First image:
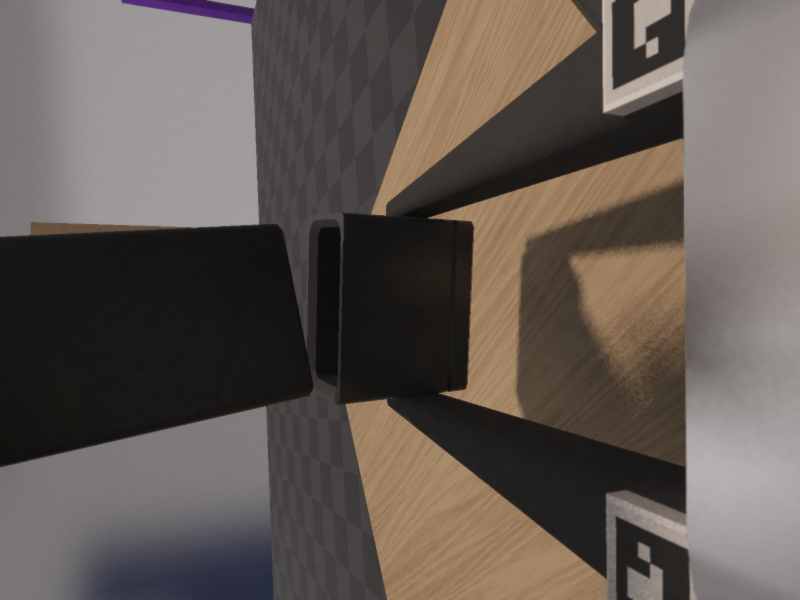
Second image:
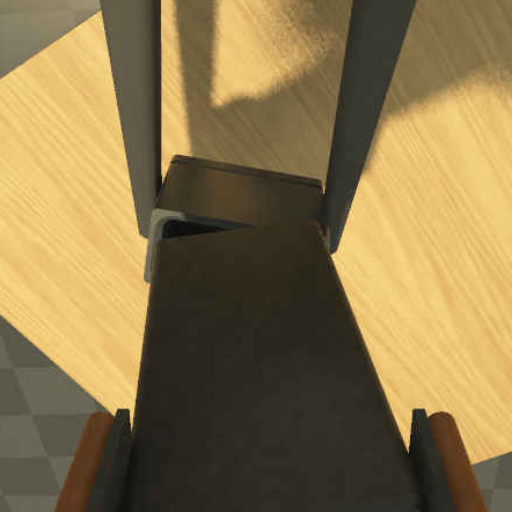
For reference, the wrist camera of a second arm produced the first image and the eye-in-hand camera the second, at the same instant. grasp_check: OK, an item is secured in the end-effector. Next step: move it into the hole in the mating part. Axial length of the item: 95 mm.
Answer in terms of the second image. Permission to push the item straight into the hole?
Not yet. Tilt the item's rear end 6 deg left and 4 deg away from the camera, pivoting on its tip. Roll it 16 deg clockwise, as seen from its rear end. Move the item 1.1 mm left and 9.3 mm away from the camera. Then guide it straight in.
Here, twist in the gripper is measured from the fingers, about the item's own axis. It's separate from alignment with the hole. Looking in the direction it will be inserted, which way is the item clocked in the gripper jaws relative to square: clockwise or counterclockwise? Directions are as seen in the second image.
Counterclockwise
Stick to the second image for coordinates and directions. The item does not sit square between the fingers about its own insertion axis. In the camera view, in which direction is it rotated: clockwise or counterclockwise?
Counterclockwise
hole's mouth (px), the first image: (322, 306)
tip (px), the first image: (287, 312)
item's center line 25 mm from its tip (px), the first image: (183, 327)
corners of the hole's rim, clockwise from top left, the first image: (311, 227), (337, 226), (334, 390), (309, 377)
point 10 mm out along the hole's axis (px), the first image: (287, 307)
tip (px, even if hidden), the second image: (240, 255)
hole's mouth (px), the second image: (235, 260)
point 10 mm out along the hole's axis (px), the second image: (233, 279)
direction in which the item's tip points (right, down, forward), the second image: [-0.10, -0.40, 0.91]
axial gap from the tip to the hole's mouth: 13.4 mm
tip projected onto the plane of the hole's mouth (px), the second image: (242, 232)
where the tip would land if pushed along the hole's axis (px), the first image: (337, 311)
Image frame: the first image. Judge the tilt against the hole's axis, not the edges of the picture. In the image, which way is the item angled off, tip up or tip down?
Tip up
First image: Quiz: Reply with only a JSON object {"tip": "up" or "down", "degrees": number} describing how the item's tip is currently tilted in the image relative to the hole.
{"tip": "up", "degrees": 6}
